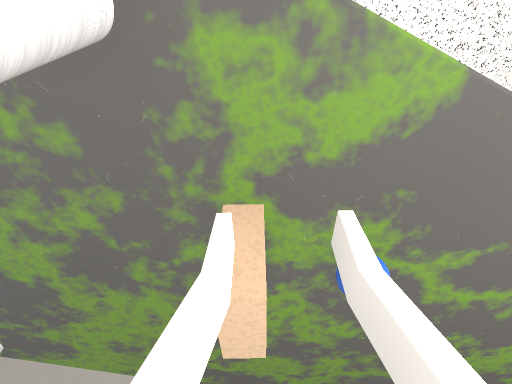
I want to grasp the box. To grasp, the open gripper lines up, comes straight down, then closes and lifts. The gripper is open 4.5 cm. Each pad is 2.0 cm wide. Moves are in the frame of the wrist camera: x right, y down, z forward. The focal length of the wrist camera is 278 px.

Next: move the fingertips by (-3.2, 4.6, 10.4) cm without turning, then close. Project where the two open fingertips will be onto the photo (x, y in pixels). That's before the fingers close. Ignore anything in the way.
(204, 267) and (259, 267)

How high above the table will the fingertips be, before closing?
2.9 cm

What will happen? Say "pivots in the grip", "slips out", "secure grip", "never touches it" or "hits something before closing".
hits something before closing

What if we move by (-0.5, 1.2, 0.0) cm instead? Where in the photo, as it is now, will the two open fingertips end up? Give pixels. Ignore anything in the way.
(221, 256) and (322, 255)

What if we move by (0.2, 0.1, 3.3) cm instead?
(242, 222) and (321, 221)

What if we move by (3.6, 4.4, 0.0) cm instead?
(314, 328) and (415, 327)
